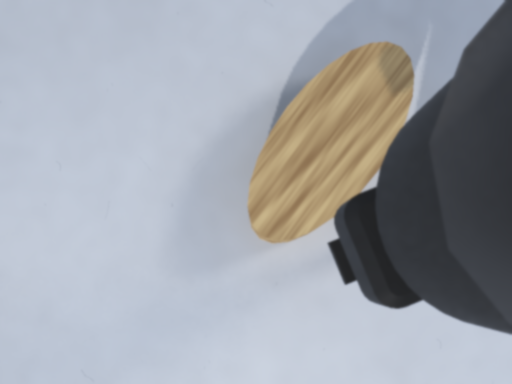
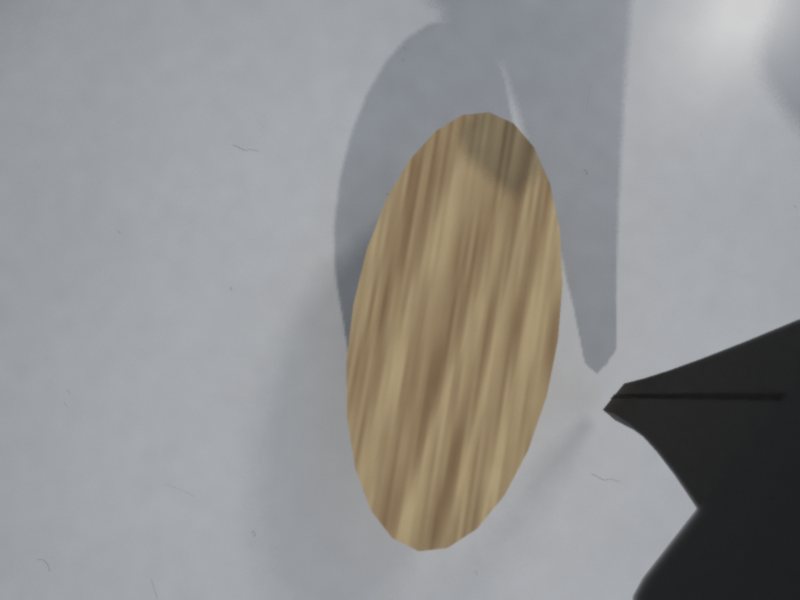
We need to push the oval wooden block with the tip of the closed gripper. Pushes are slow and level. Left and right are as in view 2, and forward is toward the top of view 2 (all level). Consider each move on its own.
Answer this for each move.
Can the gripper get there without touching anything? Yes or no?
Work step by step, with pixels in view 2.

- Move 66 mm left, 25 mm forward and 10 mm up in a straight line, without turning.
Path of the gripper's tip: (617, 401) to (392, 313)
Height above the table: 11 mm to 22 mm
After 21 mm, a finger hits the oval wooden block at (547, 390).
Answer: No

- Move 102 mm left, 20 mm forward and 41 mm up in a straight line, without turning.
Path of the gripper's tip: (617, 401) to (236, 321)
Height above the table: 11 mm to 52 mm
After 24 mm, a finger hits the oval wooden block at (543, 401).
Answer: No
